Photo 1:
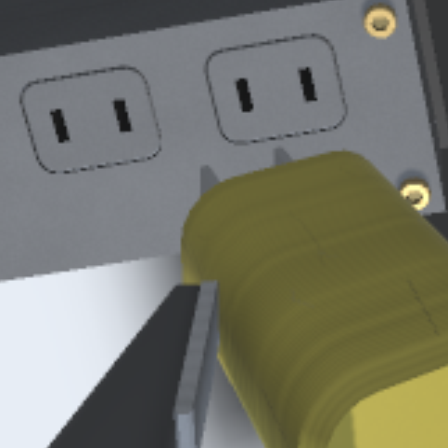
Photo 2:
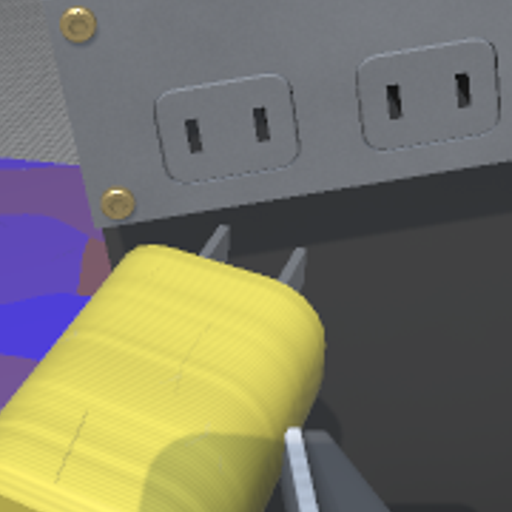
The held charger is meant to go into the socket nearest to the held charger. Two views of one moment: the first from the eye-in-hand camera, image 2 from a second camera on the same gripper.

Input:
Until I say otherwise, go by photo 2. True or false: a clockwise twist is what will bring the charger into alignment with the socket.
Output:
False
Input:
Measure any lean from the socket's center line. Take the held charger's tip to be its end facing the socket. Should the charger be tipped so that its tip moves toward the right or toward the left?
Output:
Its tip should move toward the left.
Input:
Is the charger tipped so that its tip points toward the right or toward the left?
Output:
Its tip points toward the right.
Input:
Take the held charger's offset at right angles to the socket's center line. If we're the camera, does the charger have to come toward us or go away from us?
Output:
toward us
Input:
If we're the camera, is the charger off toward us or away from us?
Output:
away from us
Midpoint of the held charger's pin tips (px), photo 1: [241, 173]
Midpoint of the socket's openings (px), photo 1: [275, 90]
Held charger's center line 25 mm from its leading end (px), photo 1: [300, 254]
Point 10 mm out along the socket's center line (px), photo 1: [270, 115]
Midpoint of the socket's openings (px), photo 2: [227, 130]
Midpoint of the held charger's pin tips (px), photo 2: [262, 251]
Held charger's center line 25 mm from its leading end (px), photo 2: [199, 353]
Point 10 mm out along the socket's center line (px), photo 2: [233, 158]
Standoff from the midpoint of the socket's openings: 34 mm
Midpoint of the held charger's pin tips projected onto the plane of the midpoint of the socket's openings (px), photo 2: [239, 143]
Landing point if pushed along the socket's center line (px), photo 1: [264, 77]
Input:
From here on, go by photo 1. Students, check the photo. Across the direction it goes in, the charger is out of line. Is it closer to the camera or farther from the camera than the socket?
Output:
Closer
